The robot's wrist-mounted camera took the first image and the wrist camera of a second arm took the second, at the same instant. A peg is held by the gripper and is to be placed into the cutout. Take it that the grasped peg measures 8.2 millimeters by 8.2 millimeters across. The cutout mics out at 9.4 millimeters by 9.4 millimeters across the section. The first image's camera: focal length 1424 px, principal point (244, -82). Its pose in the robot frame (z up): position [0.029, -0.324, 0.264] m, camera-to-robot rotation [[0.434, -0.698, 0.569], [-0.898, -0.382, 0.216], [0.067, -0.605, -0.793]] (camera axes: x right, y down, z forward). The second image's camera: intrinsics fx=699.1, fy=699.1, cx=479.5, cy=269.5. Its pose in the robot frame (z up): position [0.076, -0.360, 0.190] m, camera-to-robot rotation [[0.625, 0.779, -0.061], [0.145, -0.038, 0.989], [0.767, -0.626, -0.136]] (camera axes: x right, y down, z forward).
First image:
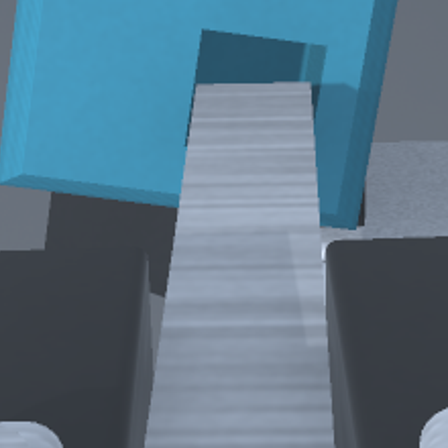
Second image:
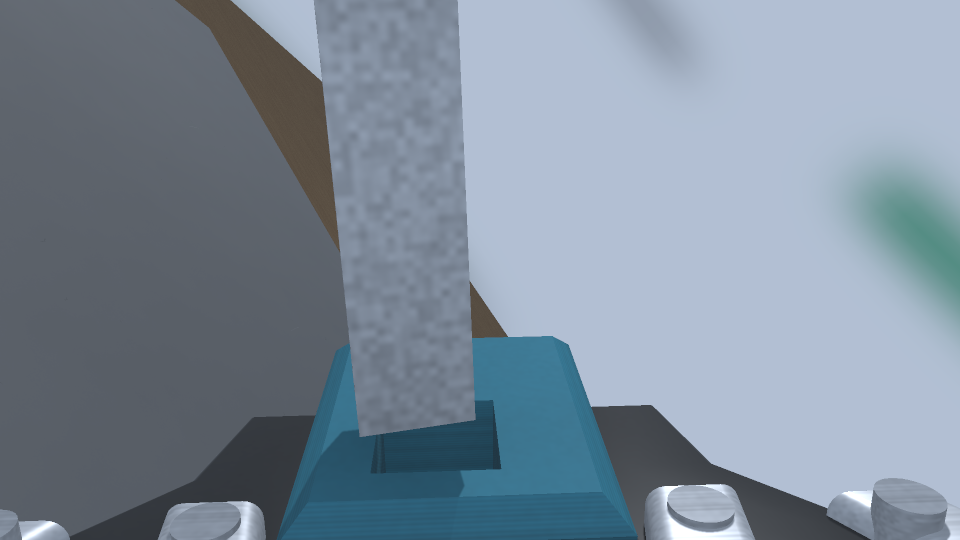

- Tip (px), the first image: (254, 136)
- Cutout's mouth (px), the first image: (255, 96)
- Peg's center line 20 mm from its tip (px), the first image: (250, 273)
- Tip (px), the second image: (411, 400)
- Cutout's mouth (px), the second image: (436, 433)
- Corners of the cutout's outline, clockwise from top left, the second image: (381, 403), (493, 400), (501, 469), (370, 473)
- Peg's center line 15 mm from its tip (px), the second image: (396, 207)
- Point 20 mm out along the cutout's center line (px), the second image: (428, 181)
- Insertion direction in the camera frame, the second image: [0.01, 0.93, 0.36]
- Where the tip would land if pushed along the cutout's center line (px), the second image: (412, 435)
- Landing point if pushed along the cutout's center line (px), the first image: (253, 120)
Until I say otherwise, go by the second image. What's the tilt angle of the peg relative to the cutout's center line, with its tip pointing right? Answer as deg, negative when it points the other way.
1
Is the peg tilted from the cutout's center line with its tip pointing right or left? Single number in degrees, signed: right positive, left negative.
1
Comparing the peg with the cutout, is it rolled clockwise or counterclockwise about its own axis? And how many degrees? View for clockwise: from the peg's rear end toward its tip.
Counterclockwise, 10°
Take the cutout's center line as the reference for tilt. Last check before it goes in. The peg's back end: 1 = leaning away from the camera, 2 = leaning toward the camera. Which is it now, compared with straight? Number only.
1
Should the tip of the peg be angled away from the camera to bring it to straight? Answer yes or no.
yes
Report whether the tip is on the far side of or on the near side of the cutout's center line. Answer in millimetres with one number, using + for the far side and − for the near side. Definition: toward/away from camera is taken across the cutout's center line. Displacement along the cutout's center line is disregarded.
-0.1
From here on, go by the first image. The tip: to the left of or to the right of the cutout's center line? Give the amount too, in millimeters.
Left, 0.3 mm
